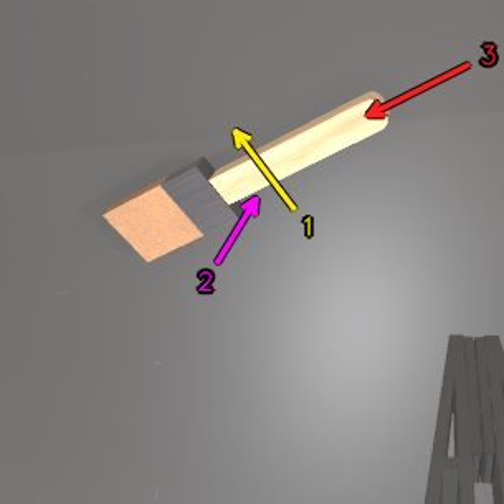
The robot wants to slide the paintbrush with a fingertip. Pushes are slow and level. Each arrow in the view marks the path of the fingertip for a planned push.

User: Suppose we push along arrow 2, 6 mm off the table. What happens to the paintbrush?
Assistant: It slides along with almost no turn.
